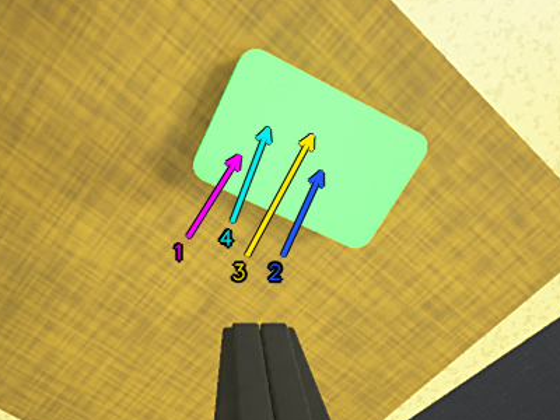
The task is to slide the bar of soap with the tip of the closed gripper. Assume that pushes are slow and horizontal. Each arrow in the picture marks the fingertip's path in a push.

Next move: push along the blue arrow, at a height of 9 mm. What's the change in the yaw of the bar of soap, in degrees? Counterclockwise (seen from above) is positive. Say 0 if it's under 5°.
26
